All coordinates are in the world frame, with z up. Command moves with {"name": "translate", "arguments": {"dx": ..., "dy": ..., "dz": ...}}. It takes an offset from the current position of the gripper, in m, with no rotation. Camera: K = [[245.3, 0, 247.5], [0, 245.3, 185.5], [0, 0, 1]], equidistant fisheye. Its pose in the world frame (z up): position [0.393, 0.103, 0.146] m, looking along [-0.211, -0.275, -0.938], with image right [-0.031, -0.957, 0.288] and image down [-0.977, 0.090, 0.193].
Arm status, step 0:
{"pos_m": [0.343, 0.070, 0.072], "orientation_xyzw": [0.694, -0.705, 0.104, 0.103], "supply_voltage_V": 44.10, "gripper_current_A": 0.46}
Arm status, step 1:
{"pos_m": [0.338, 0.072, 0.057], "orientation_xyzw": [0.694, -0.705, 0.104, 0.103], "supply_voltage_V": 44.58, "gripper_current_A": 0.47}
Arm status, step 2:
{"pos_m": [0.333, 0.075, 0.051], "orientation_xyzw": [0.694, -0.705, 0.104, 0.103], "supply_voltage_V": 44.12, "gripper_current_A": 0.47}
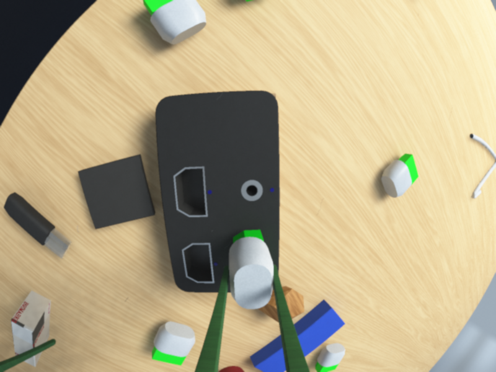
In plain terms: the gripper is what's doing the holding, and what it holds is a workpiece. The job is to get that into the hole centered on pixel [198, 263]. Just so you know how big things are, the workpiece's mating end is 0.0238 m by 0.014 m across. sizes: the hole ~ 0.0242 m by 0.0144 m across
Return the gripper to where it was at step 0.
{"name": "translate", "arguments": {"dx": 0.010, "dy": -0.005, "dz": 0.021}}

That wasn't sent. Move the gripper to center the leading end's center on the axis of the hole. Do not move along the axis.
{"name": "translate", "arguments": {"dx": -0.009, "dy": 0.026, "dz": -0.007}}
